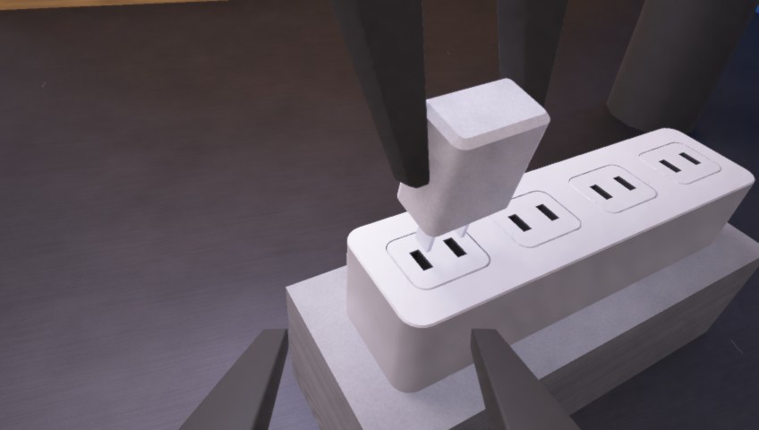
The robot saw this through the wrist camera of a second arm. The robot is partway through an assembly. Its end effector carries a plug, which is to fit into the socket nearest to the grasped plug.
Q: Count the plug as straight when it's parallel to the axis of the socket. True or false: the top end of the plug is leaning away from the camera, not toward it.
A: False
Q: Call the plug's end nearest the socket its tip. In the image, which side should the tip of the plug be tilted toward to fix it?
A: Right
